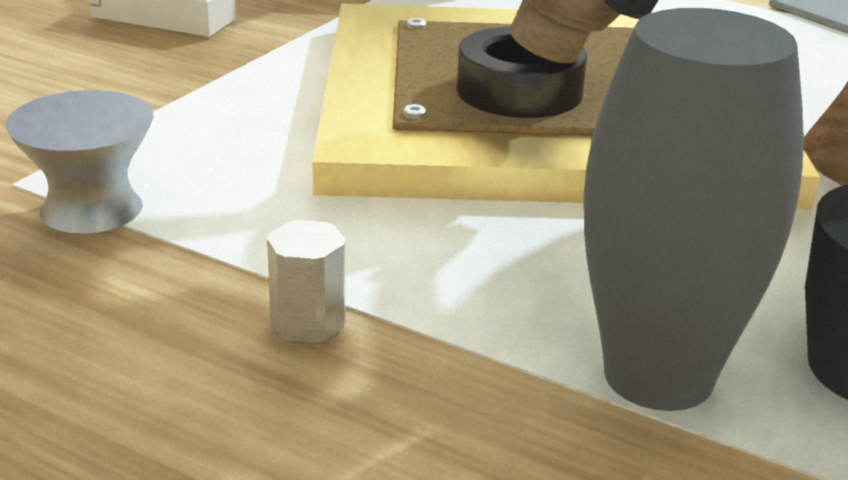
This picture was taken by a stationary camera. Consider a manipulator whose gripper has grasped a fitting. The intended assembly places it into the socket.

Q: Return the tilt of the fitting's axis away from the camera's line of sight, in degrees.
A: 70
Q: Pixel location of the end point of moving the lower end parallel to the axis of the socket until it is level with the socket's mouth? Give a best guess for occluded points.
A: [541, 57]
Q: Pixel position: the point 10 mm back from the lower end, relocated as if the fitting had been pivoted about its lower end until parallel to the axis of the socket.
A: [546, 6]
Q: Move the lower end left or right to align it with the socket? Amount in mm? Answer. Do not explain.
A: 5 mm left
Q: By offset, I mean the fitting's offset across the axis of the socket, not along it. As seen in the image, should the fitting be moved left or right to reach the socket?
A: Left
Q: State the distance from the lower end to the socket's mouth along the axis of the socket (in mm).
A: 4
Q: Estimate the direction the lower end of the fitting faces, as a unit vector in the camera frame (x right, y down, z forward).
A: [-0.36, 0.78, 0.51]
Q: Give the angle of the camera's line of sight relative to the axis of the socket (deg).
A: 69
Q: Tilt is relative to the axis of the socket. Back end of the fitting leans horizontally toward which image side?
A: Right
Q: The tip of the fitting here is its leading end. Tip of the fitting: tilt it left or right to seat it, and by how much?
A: Right by 20°
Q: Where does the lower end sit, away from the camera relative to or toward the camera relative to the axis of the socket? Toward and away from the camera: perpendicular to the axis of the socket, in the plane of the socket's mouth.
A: Toward
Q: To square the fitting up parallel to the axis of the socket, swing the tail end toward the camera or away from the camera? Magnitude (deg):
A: 0°
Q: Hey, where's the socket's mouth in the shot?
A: [522, 48]
